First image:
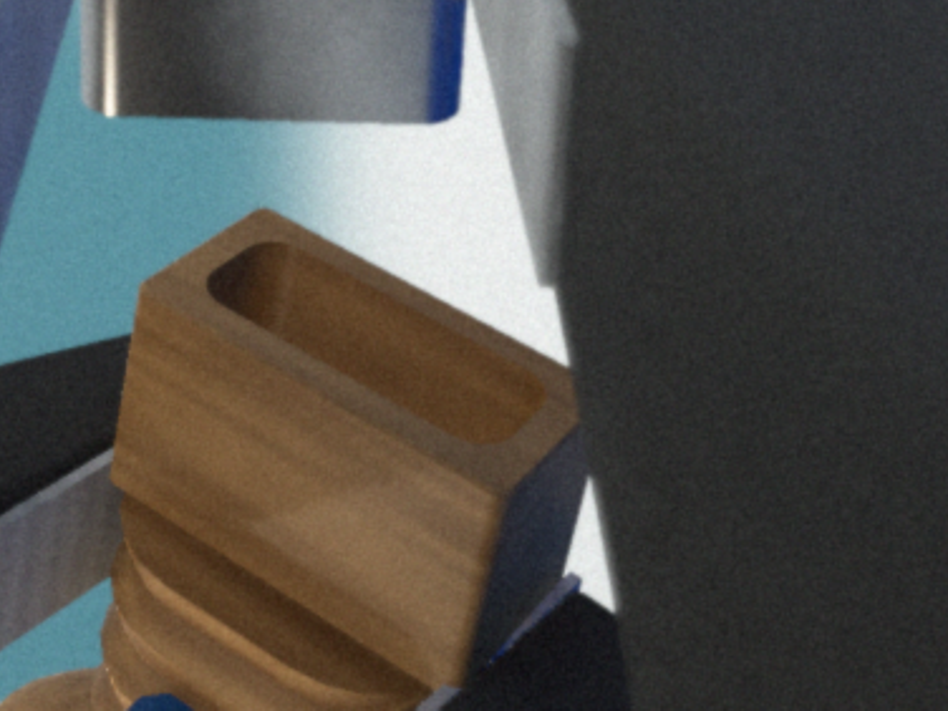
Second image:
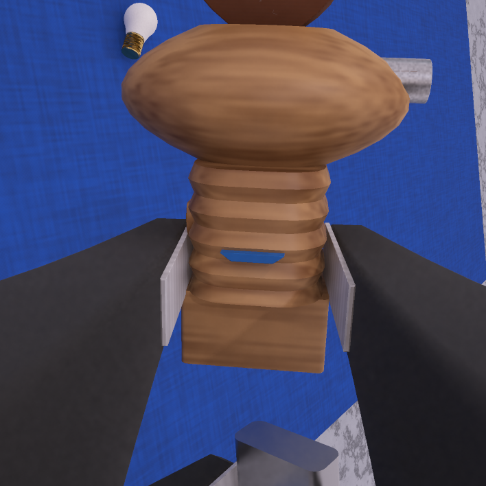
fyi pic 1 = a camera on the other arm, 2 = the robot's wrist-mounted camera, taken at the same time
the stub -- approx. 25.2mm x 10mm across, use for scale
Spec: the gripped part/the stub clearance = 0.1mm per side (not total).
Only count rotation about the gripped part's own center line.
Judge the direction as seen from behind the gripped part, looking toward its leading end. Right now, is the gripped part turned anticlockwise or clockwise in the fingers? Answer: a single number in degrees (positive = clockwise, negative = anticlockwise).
5
